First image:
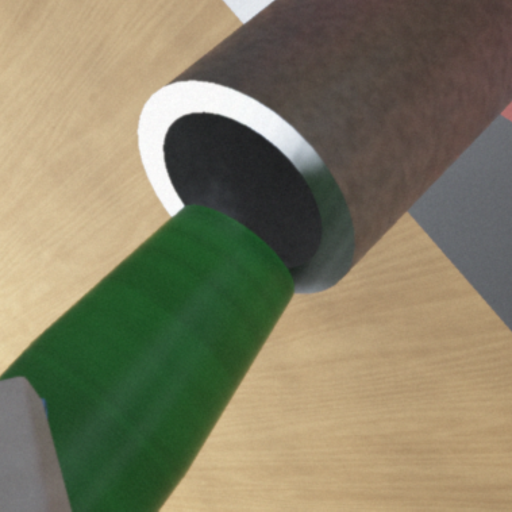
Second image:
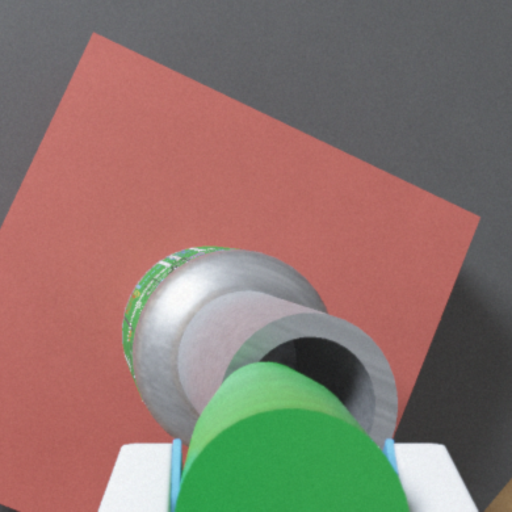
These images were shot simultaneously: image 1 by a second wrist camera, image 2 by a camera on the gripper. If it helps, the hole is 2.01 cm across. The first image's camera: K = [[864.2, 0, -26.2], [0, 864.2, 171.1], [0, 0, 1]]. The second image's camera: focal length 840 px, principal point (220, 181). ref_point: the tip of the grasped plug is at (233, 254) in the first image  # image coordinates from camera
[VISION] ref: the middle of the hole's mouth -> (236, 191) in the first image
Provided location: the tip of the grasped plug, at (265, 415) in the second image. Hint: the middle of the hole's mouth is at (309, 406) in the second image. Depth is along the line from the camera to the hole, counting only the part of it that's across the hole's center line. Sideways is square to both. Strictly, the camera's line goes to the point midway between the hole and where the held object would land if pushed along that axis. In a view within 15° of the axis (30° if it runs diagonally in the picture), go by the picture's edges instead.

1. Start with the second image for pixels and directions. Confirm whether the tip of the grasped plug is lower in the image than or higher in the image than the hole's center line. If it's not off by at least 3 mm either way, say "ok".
ok
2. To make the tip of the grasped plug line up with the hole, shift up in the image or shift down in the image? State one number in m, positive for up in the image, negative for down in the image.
0.0005
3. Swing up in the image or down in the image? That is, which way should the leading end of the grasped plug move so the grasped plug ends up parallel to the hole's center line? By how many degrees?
0.4° down
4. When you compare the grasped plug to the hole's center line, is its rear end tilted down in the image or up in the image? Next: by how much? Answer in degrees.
0.4° down
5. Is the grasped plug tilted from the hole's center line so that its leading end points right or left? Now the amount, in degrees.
10.1° right
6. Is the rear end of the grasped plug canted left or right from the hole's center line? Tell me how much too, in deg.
10.1° left
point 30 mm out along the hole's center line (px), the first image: (34, 373)
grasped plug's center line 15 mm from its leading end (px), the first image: (148, 356)
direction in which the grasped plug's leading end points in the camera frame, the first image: [0.68, -0.68, 0.28]
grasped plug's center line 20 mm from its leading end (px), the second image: (274, 454)
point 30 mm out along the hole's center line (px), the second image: (386, 463)
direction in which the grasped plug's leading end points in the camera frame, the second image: [0.00, 0.05, 1.00]
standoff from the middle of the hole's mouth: 0.0024 m
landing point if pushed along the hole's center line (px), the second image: (261, 412)
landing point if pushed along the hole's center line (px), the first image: (246, 241)
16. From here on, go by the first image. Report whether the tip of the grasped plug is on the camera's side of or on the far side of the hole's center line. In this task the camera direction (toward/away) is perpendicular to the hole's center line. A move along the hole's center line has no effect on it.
far side
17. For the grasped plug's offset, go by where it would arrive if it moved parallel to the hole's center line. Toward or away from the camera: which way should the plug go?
Toward the camera
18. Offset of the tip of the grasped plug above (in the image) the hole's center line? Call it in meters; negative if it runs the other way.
-0.0046
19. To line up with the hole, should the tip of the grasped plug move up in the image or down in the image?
up
